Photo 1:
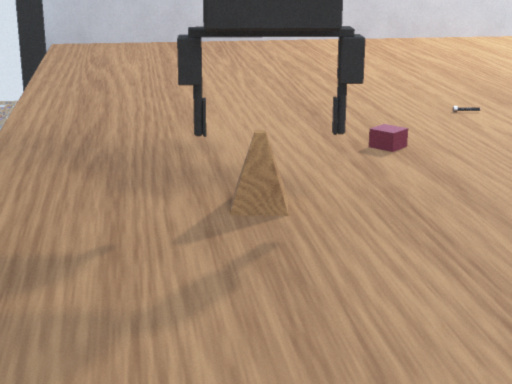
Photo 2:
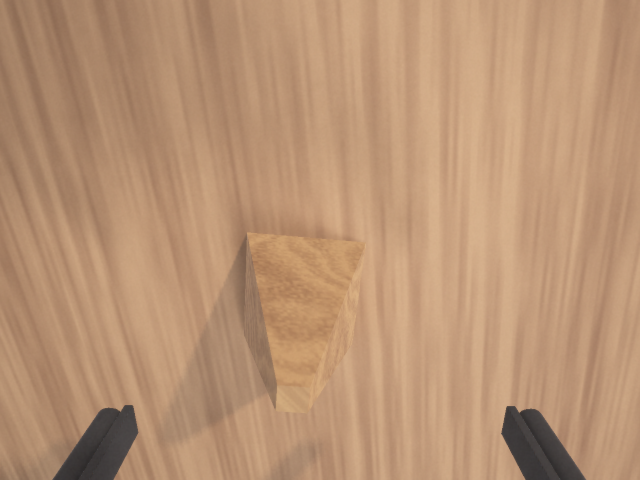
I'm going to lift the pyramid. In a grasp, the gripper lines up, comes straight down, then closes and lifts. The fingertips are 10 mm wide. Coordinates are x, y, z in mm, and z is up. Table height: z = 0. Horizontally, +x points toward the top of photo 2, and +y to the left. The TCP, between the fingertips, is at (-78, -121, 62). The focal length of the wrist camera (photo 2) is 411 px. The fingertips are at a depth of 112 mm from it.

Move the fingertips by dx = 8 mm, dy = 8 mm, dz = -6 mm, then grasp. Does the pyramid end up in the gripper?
Yes

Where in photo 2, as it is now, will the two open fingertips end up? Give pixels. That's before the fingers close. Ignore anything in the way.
(111, 379) and (470, 380)

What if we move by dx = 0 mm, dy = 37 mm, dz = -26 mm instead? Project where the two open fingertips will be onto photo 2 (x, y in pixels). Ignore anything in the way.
(58, 359) and (358, 359)

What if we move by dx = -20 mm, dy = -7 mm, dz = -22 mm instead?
(191, 417) and (486, 417)

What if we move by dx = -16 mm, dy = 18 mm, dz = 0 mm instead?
(81, 462) and (430, 463)

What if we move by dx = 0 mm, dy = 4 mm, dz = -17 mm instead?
(147, 377) and (467, 377)

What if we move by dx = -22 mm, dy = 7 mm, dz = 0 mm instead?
(124, 477) and (467, 478)

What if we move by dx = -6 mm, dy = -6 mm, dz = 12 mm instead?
(142, 475) and (542, 476)
